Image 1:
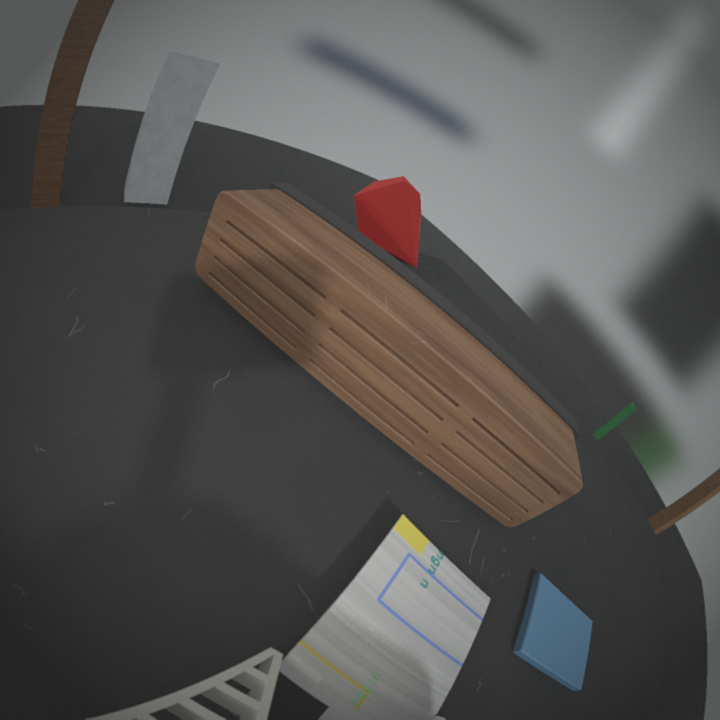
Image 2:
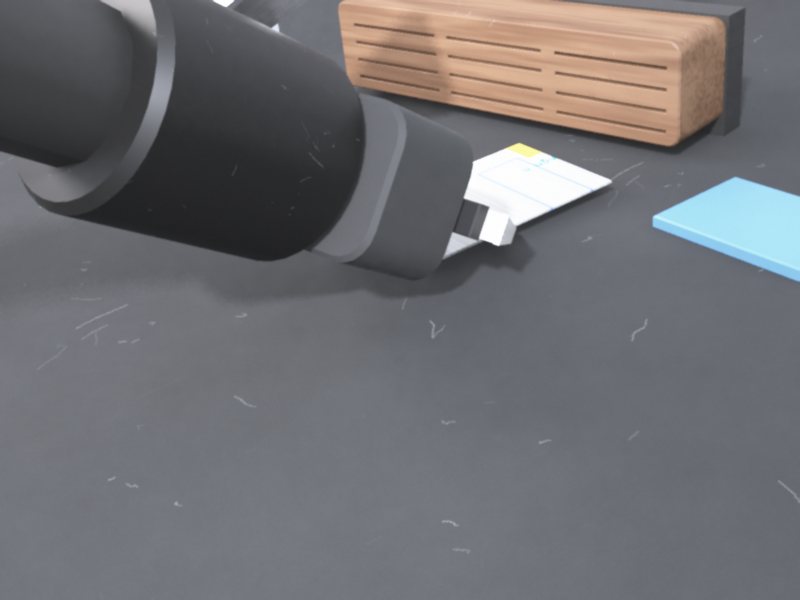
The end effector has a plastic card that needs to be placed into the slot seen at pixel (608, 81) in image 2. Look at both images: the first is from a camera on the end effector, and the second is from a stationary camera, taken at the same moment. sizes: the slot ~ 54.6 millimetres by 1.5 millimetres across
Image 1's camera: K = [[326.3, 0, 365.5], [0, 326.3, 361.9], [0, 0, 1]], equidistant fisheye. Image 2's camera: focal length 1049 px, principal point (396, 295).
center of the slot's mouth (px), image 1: (503, 471)
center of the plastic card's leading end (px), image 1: (449, 561)
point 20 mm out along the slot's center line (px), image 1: (500, 508)
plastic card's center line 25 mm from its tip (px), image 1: (421, 612)
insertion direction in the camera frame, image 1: [0.37, -0.43, 0.82]
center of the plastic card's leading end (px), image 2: (563, 162)
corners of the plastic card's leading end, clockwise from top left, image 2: (521, 144), (609, 179), (609, 181), (521, 146)
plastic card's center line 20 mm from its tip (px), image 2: (527, 177)
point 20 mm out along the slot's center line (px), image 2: (581, 96)
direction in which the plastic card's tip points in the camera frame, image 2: [0.81, -0.37, 0.46]
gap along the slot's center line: 34.4 mm
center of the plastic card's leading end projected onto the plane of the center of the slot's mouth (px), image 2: (610, 134)
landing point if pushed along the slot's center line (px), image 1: (465, 496)
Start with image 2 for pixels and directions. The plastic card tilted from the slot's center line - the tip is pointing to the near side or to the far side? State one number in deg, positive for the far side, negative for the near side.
-9.6
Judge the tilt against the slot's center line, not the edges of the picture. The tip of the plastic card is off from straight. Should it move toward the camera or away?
away
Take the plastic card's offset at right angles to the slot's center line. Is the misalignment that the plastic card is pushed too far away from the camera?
Yes
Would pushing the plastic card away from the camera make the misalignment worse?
Yes
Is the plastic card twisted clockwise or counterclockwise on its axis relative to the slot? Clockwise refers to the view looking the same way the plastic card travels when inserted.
clockwise
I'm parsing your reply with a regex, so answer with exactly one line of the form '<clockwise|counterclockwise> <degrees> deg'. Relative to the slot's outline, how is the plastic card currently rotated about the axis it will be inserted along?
clockwise 2.2 deg
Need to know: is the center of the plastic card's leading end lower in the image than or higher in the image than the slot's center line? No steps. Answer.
lower
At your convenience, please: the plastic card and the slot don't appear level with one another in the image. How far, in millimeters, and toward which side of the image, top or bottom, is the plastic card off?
Toward the bottom, 19.9 mm
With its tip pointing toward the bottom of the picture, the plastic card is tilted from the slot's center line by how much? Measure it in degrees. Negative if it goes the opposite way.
5.6
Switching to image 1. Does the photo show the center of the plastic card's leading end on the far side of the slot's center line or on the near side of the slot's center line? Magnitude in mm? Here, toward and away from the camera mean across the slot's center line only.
18.1 mm to the far side
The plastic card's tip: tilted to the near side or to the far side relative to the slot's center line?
far side
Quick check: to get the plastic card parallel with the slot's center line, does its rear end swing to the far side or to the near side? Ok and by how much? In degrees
6.9 deg to the far side
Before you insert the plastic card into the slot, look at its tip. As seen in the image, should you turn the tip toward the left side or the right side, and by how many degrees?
The left side, 8.7 degrees
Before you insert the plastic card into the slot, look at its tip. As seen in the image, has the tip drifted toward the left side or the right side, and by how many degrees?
The right side, 8.7 degrees
